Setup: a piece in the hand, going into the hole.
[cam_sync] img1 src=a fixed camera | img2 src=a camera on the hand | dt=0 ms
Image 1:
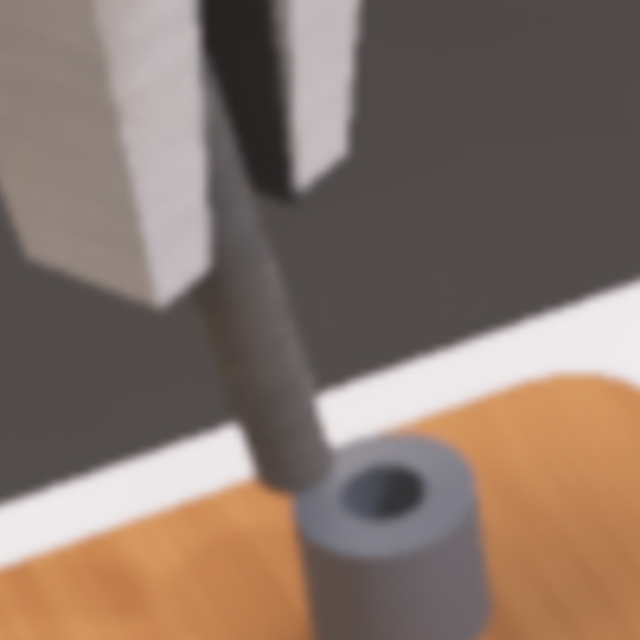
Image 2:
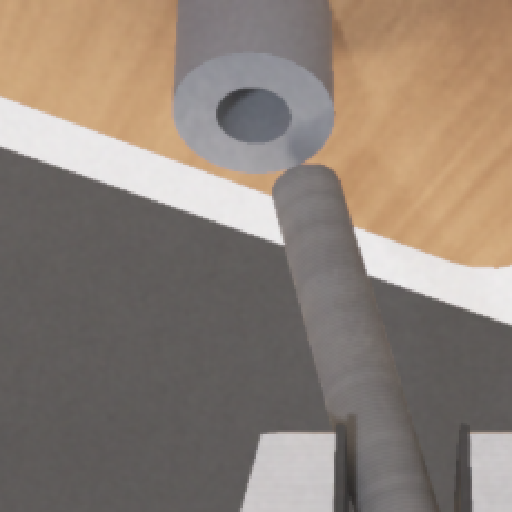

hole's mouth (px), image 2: (253, 116)
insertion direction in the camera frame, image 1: [0.04, 0.77, 0.64]
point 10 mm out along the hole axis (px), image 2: (252, 218)
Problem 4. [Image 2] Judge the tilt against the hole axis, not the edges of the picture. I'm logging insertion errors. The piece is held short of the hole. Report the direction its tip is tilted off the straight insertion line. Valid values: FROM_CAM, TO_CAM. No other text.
FROM_CAM
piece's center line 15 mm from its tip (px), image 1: (245, 319)
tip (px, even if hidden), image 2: (304, 185)
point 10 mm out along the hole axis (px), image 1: (366, 376)
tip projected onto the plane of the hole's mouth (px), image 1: (300, 504)
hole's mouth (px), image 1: (383, 492)
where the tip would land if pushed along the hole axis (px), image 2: (304, 153)
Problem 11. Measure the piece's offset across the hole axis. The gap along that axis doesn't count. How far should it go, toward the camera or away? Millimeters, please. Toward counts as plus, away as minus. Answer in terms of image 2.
+4 mm
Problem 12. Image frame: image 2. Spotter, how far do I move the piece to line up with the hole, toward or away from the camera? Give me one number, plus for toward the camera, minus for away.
+4 mm
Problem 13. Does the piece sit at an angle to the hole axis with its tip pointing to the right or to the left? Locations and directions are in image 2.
left
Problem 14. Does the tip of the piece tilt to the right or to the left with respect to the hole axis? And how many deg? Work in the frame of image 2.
left, 11°
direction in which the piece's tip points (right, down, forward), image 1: [0.12, 0.63, 0.77]
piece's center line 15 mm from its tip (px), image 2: (346, 335)
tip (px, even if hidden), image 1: (294, 466)
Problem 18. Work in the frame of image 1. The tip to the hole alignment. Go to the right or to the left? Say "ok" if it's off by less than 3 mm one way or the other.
right
